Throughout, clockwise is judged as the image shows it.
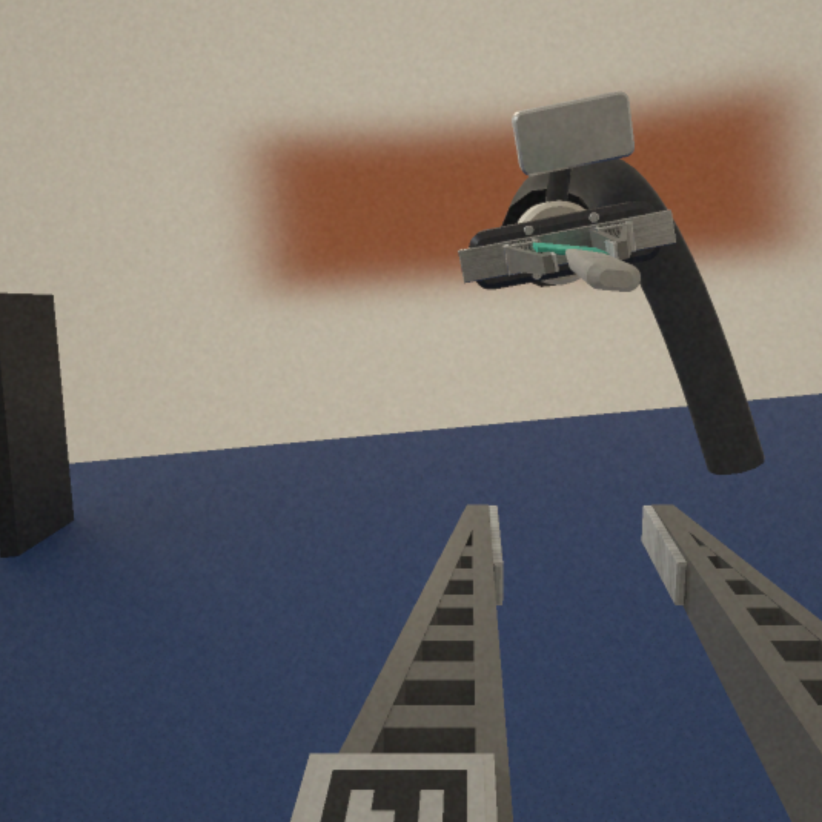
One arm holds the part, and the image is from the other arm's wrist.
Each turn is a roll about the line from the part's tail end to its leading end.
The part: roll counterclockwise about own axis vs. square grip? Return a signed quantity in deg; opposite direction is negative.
-16
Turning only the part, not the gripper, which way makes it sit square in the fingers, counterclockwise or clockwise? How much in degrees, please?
Counterclockwise, 16 degrees
